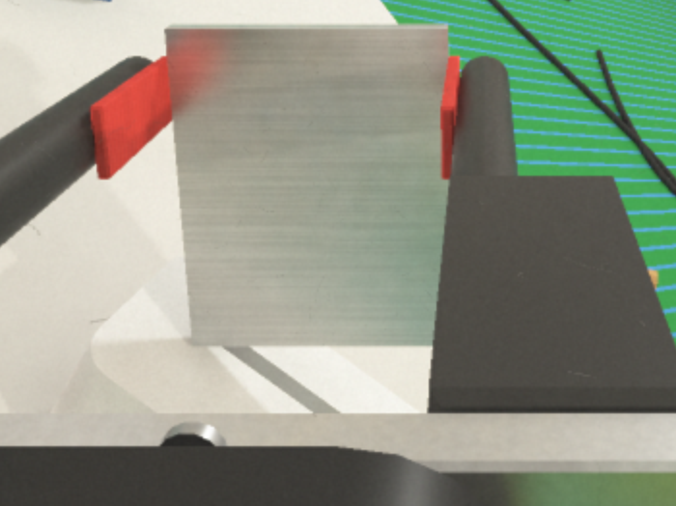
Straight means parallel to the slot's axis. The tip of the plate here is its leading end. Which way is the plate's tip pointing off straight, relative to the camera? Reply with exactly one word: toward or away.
toward

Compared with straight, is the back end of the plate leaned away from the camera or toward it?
Away from the camera

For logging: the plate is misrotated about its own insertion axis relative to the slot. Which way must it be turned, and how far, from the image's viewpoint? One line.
clockwise 12 degrees

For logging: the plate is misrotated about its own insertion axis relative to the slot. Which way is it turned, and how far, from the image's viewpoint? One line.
counterclockwise 12 degrees

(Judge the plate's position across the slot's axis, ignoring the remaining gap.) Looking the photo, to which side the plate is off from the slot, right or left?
Left

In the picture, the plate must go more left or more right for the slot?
More right

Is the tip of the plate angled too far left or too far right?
Too far right
